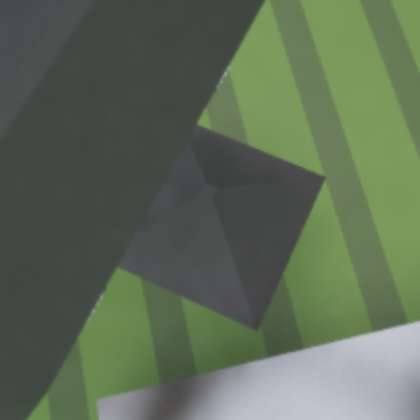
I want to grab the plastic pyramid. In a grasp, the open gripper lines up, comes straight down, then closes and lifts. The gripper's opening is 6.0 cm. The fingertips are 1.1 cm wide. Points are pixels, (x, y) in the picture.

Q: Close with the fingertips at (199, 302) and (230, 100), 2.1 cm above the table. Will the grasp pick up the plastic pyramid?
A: No.
